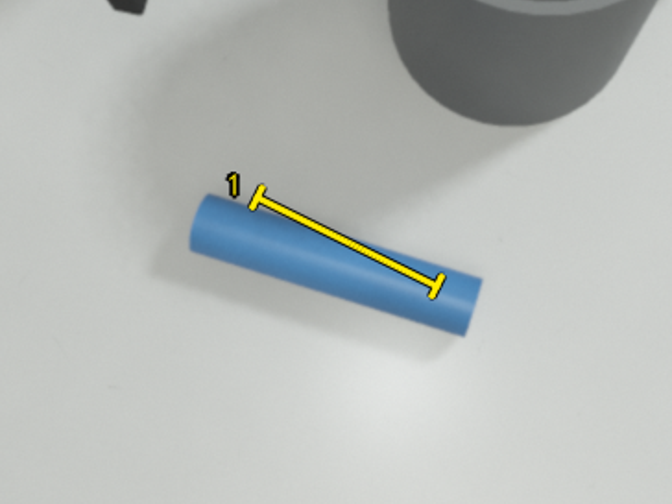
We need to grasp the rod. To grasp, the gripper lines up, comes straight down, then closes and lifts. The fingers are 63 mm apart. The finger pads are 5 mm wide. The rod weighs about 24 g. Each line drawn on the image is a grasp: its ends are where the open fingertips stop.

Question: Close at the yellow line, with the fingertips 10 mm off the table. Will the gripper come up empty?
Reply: Yes
